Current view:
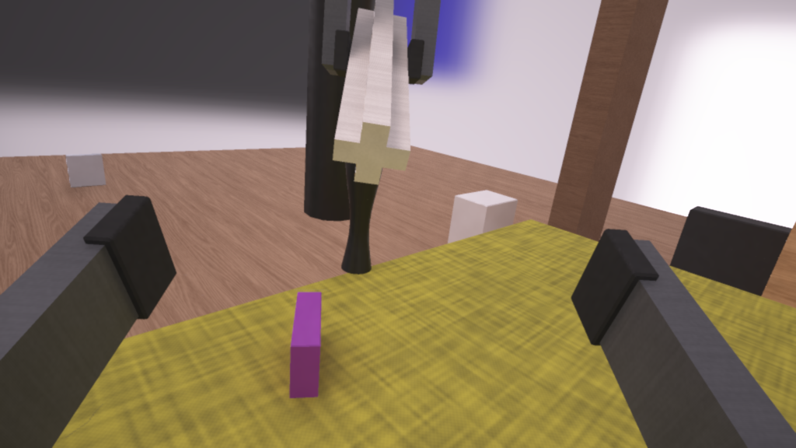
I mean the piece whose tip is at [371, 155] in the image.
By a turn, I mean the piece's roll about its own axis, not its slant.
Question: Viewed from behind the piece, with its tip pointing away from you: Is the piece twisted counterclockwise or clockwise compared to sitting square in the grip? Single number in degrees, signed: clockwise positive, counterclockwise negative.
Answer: -4
